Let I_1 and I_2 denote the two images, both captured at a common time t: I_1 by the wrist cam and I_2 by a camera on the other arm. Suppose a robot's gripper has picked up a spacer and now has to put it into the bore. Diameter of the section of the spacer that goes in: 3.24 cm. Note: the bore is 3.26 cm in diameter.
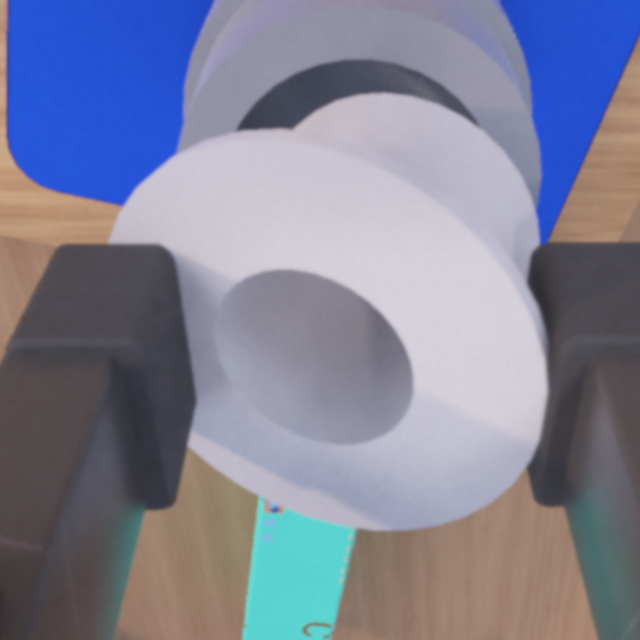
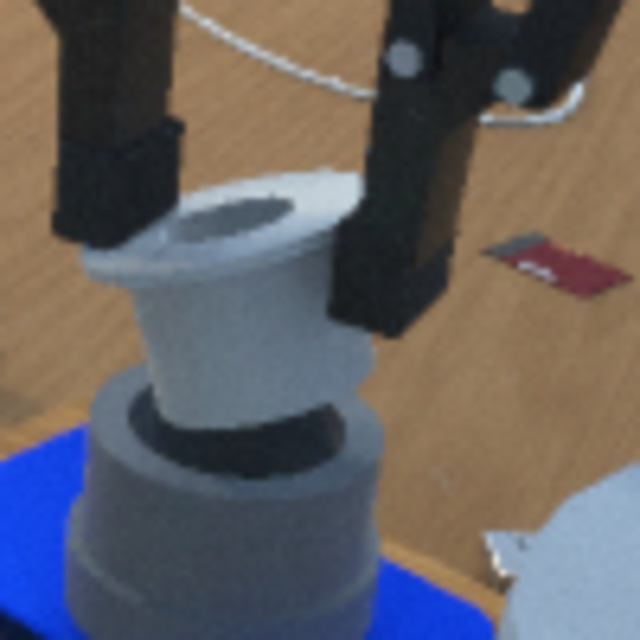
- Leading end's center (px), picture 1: (397, 231)
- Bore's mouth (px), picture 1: (359, 192)
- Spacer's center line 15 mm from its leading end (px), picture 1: (351, 302)
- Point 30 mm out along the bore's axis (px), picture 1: (361, 344)
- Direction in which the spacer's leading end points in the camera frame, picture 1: [0.34, -0.58, 0.74]
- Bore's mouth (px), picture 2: (237, 421)
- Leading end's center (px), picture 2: (267, 383)
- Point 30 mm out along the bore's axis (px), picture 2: (257, 237)
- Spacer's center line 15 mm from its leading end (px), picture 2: (244, 287)
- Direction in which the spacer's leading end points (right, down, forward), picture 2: [0.22, 0.95, 0.23]
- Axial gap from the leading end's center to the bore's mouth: 8.1 mm
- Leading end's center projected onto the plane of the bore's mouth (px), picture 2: (261, 432)
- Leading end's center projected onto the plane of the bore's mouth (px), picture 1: (395, 197)

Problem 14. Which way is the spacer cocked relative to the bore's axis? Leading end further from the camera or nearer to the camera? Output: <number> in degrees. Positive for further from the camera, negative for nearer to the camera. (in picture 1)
1

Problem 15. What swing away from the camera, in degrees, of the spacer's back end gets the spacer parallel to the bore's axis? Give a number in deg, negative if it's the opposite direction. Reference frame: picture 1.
1

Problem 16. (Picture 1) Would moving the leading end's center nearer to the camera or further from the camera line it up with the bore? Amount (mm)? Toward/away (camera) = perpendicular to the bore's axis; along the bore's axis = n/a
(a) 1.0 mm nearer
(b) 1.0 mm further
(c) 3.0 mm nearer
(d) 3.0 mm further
a
